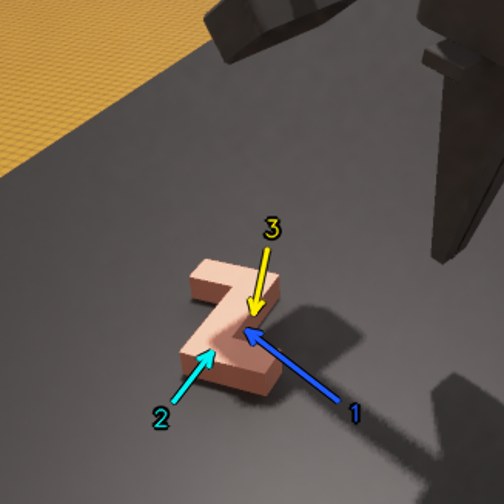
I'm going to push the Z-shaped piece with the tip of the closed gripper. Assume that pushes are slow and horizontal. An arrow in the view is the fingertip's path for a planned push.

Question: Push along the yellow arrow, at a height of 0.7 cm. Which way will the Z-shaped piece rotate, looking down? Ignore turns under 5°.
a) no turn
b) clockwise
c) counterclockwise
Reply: b
